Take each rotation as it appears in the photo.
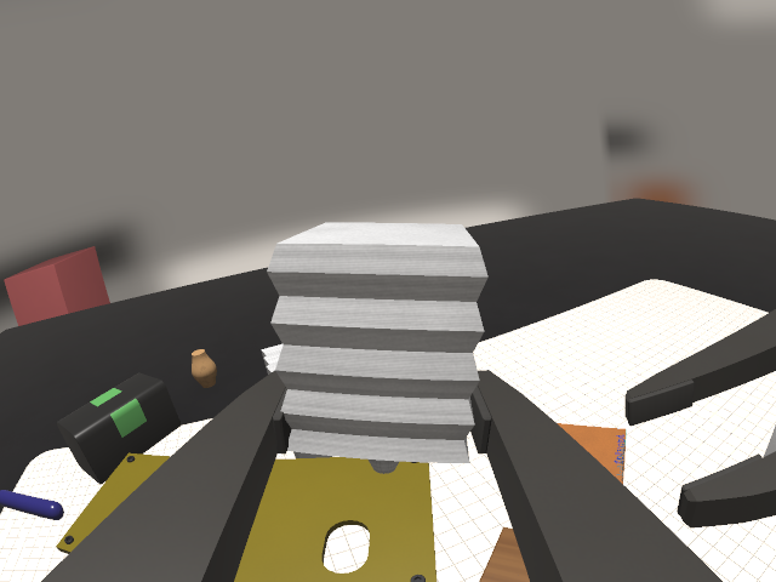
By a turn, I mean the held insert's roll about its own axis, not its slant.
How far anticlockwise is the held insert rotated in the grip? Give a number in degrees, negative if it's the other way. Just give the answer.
-6
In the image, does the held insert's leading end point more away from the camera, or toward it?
away
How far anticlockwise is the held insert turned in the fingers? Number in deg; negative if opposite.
-6
